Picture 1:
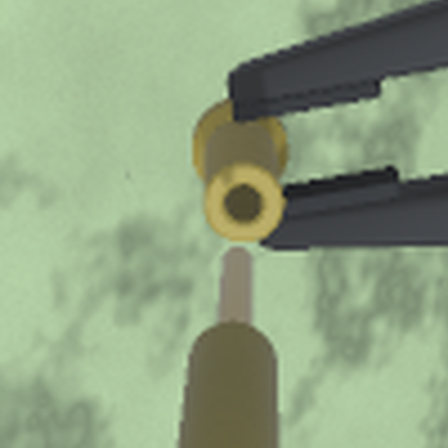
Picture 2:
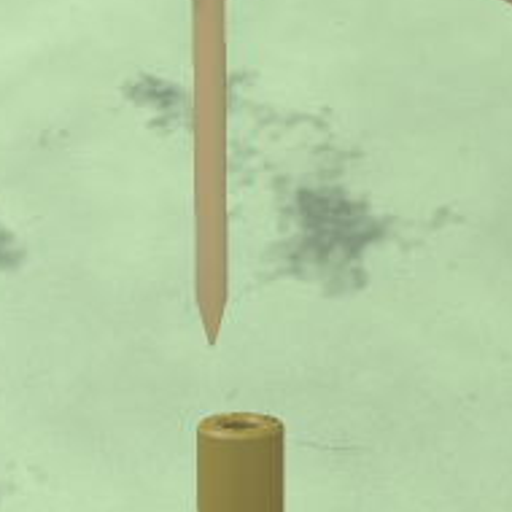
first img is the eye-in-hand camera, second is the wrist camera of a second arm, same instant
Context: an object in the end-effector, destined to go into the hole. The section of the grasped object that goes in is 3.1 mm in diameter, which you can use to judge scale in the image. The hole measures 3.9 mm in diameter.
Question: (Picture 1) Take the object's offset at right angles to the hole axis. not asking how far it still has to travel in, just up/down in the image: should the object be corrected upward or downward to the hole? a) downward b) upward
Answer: b
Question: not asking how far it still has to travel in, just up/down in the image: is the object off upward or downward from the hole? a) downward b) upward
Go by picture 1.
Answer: a
